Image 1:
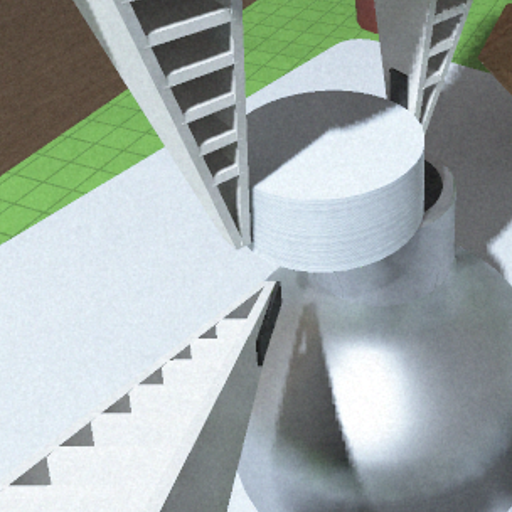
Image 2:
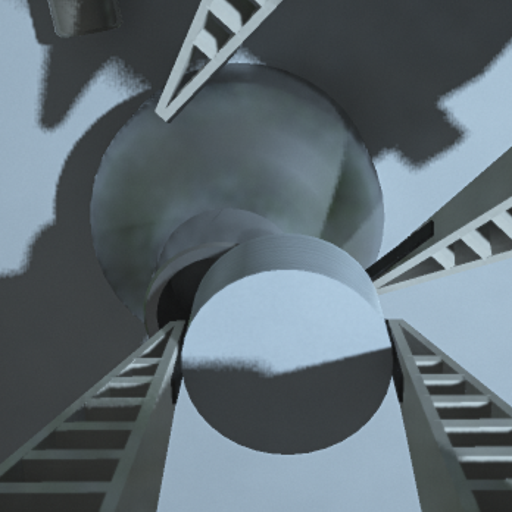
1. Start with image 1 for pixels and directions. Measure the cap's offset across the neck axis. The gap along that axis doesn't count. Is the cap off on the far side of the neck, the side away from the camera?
No

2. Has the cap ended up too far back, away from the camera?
No

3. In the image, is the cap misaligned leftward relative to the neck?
Yes

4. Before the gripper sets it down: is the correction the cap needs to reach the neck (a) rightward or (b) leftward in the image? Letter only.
a

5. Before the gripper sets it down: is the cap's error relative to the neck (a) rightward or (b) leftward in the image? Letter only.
b
